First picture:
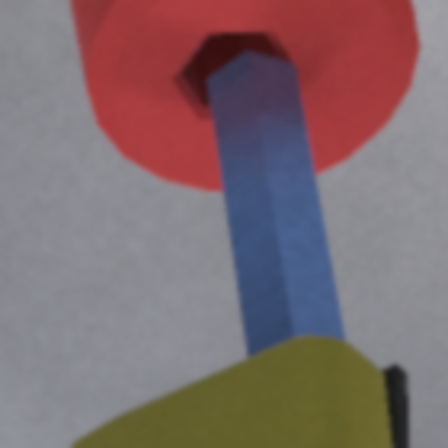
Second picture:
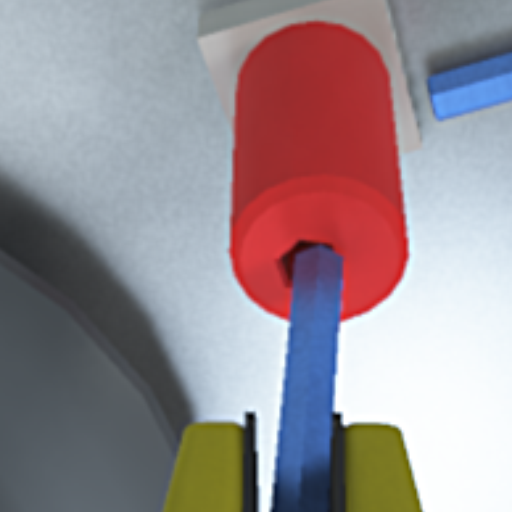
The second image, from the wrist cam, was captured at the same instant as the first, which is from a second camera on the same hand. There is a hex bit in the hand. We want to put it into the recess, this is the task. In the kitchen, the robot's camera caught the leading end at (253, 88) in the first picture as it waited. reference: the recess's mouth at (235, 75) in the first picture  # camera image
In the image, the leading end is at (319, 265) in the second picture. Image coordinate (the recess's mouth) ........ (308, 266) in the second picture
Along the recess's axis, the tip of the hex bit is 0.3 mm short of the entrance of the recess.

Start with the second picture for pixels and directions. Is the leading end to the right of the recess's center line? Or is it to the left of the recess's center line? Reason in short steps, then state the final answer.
Leading end at (319, 265), recess at (308, 266)
Gap along the axis ≈ 0.3 mm
Pushed straight in, it lands at (319, 263)
Its miss has a component of 11.4 px right
Scale that way ≈ 9.28 px/mm
Offset = 11.4 / 9.28 = 1.2 mm
=> right

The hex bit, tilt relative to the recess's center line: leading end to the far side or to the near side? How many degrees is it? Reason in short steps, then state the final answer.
If it were straight, the hex bit would be seen about 36° from end-on
It's seen about 37° from end-on
Its rear end leans 37 - 36 = 1° to the far side, so its leading end points to the near side
=> near side, 1°

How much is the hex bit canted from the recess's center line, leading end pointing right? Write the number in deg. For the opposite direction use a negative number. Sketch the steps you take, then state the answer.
Leading end at (319, 265)
30 mm back along its center line: (303, 461)
If it were straight, that would be at (326, 457)
The difference has a component of 23.4 px left
At about 10.79 px/mm, that's 23.4 / 10.79 = 2.2 mm
Its rear end leans asin(2.2 / 30) = 4° that way, so its leading end points right
=> 4

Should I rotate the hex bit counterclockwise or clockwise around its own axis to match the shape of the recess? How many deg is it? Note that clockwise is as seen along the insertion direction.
counterclockwise, 17°

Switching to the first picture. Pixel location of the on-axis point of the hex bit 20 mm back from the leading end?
(293, 327)

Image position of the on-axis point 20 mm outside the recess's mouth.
(296, 324)

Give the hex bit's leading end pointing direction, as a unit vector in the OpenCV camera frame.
[-0.12, -0.76, 0.64]

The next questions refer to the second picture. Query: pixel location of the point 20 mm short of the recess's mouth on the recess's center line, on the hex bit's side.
(311, 387)

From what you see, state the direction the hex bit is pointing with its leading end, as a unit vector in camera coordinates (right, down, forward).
[0.06, -0.74, 0.67]

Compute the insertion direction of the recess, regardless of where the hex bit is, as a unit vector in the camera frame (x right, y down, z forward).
[-0.01, -0.73, 0.68]

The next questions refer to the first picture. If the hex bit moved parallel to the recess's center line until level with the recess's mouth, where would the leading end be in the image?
(253, 84)
